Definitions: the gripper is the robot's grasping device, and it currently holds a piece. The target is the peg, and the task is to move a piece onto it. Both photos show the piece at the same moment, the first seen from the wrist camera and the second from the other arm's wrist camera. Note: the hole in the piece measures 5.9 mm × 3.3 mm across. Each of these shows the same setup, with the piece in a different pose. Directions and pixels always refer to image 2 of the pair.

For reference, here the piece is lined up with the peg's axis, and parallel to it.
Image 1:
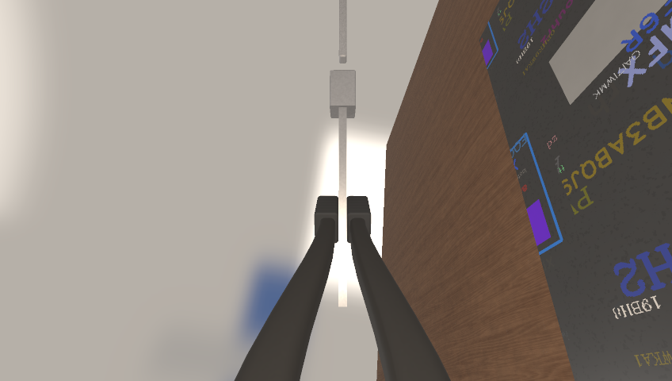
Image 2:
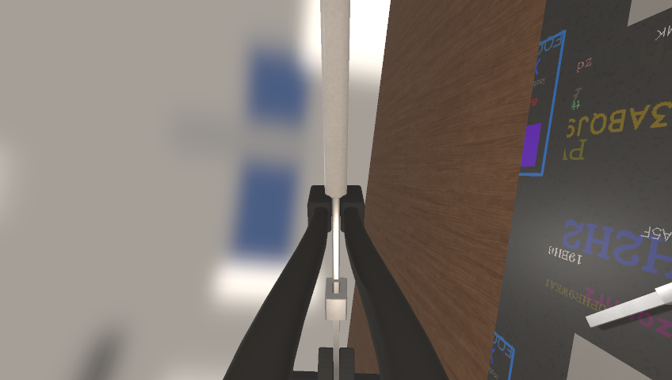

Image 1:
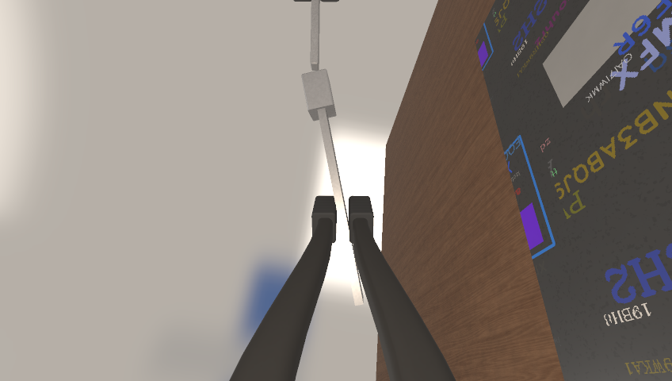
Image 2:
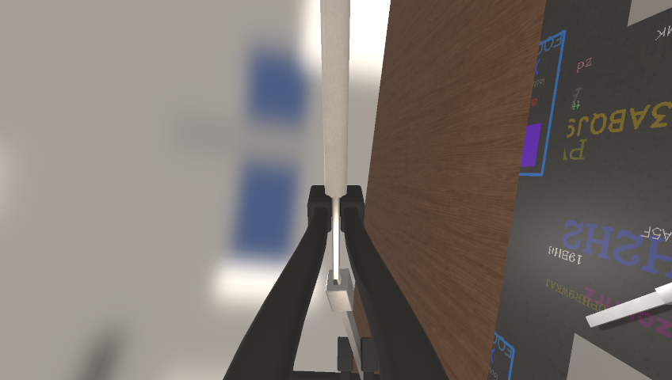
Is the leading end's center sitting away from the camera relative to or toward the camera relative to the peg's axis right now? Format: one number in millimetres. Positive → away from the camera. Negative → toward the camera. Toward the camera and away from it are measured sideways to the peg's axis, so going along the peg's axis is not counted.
1.4
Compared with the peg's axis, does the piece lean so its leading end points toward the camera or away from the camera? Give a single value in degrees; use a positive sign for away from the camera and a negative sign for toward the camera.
-2
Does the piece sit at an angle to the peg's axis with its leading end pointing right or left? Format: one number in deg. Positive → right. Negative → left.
-11
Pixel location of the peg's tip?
[336, 275]

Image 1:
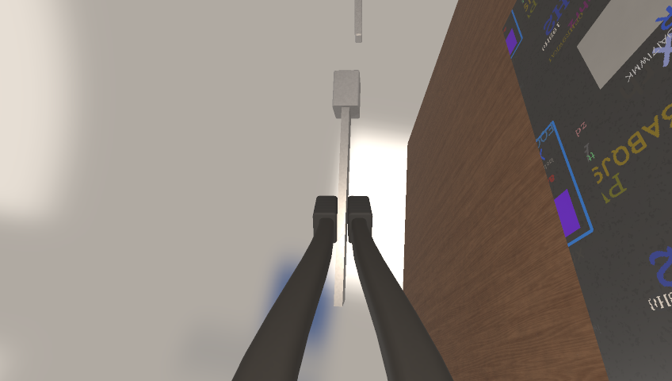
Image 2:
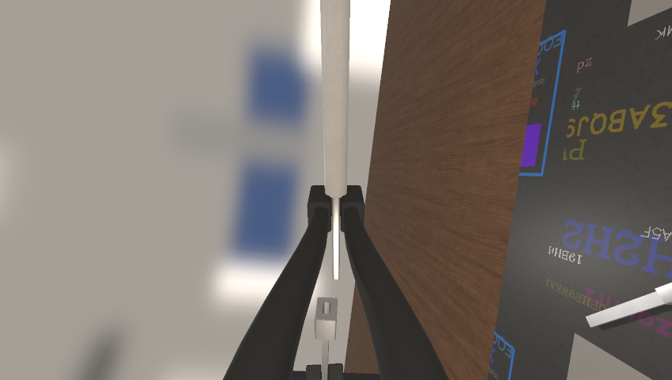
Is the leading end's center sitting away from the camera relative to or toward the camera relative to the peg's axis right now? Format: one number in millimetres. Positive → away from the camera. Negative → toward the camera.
-2.2
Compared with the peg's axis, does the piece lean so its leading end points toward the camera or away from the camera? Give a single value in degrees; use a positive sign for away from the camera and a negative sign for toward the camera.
0
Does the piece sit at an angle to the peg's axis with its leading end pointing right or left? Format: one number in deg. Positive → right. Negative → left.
2
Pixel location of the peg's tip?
[336, 275]

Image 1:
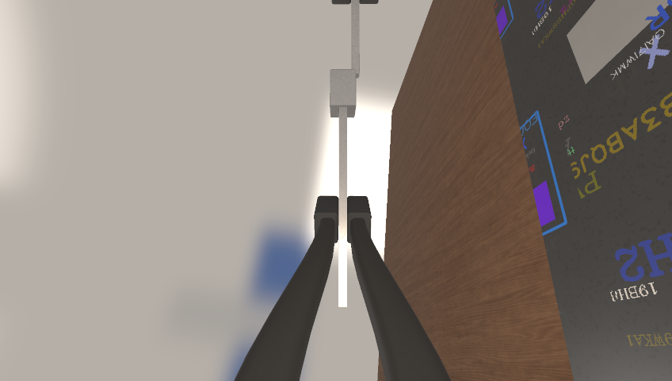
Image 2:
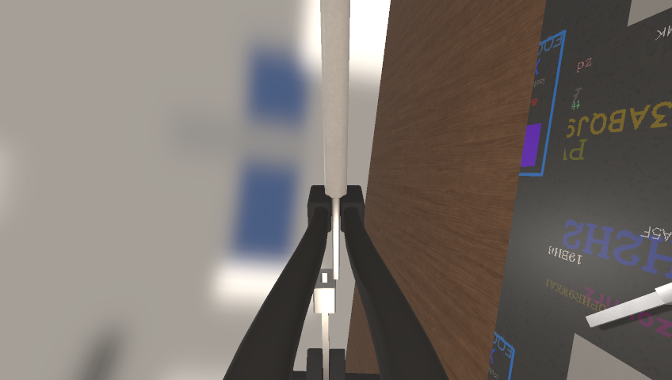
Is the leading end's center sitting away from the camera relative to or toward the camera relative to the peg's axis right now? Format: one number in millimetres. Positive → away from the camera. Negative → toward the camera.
-0.5
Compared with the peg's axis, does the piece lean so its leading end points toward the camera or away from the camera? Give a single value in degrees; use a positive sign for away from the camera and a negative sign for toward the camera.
5
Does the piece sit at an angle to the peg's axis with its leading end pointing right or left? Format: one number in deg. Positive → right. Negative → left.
0
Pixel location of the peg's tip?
[336, 275]

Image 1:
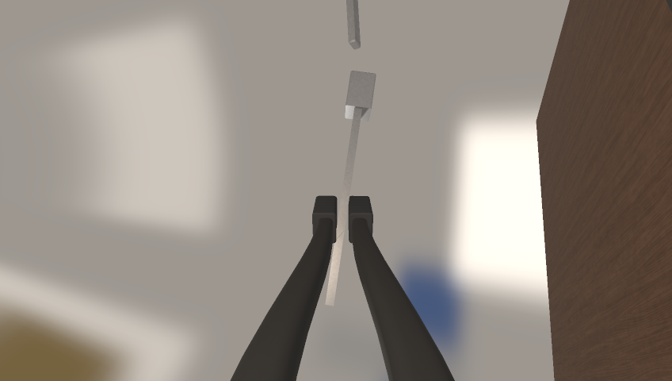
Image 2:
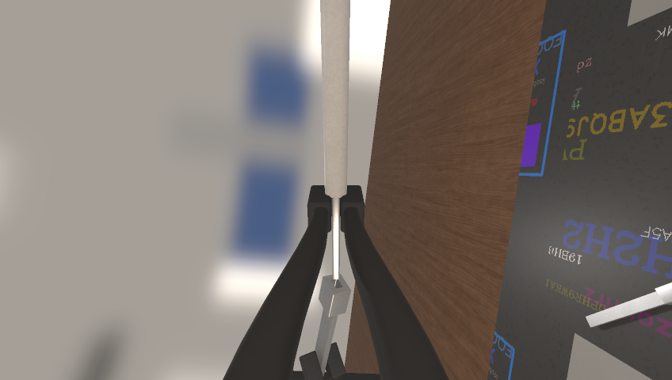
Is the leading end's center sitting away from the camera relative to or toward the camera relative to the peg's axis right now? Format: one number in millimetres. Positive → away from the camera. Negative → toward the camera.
5.7
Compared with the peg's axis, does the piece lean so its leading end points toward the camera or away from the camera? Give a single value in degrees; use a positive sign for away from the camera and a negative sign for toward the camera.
5
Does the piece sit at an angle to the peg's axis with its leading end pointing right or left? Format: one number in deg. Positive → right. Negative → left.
10
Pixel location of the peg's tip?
[336, 275]

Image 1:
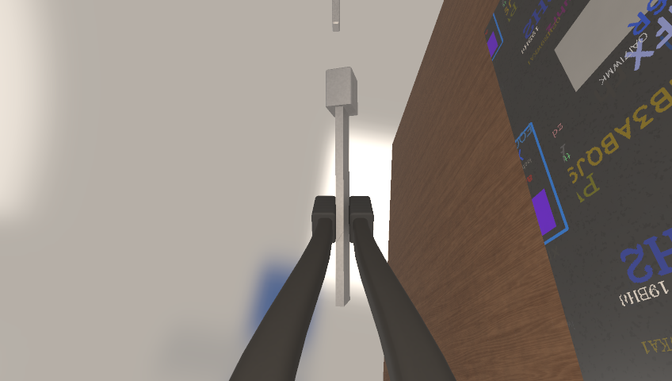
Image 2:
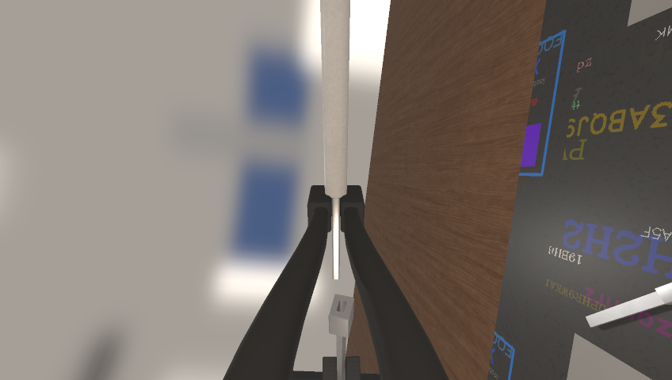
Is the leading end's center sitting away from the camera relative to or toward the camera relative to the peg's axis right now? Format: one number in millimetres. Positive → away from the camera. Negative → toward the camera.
0.2
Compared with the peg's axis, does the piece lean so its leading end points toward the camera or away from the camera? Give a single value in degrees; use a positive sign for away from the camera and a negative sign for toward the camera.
-3
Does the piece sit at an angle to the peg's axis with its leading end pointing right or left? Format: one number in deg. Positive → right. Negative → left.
0
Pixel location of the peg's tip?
[336, 275]
